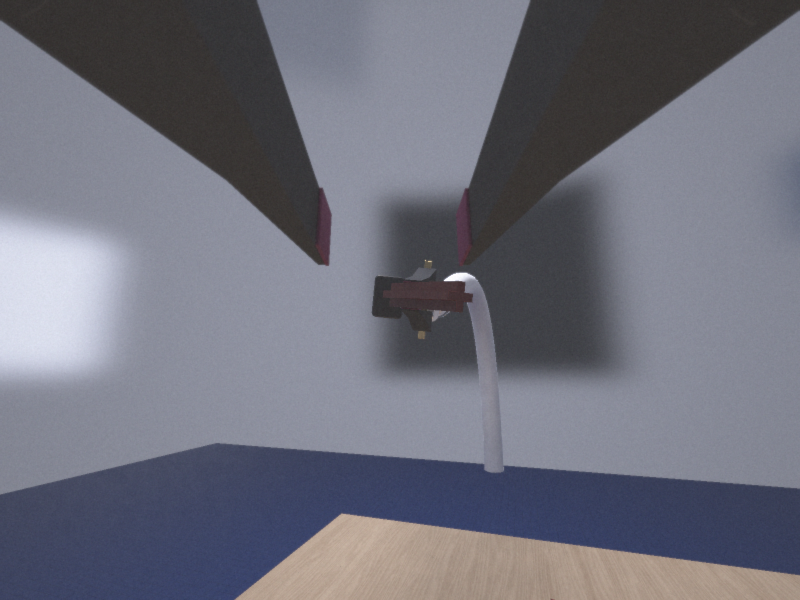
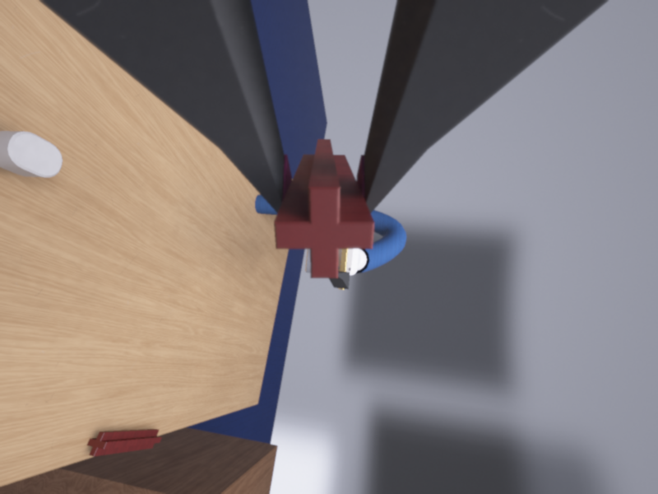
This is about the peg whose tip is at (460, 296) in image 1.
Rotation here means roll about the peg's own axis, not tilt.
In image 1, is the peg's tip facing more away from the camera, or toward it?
toward
